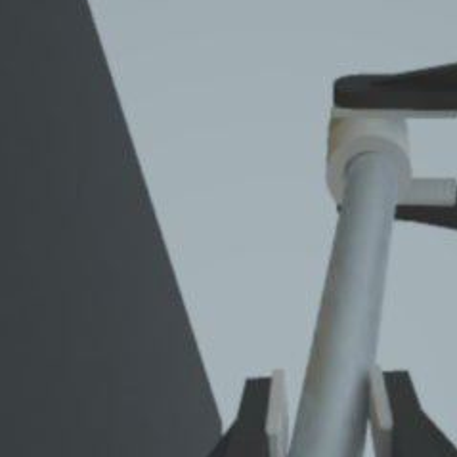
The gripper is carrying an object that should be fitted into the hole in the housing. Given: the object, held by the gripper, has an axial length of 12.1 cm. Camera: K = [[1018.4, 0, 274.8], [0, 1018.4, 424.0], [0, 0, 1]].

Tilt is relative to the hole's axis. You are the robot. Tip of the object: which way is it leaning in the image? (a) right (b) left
a
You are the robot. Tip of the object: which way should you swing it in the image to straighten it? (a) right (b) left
b
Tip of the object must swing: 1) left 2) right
1
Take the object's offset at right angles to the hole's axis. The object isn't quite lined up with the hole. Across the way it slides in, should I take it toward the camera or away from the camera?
away
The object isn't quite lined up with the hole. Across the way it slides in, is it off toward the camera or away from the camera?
toward
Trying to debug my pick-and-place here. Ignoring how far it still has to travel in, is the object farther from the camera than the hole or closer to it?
Closer
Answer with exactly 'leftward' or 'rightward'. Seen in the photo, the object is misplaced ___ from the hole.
rightward
